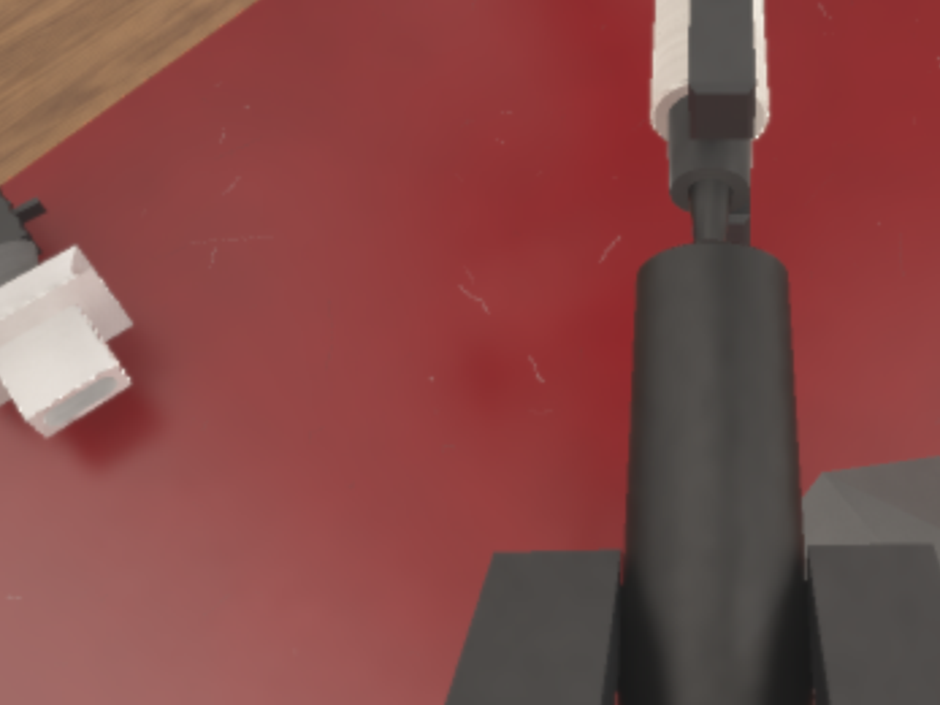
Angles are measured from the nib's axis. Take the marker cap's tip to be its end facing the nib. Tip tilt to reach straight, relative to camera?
4° away from the camera.
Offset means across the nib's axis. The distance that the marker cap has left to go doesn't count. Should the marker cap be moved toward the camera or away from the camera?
away from the camera
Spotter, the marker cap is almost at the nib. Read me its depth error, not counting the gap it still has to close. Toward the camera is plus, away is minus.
+20.7 mm
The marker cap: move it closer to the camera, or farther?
Farther
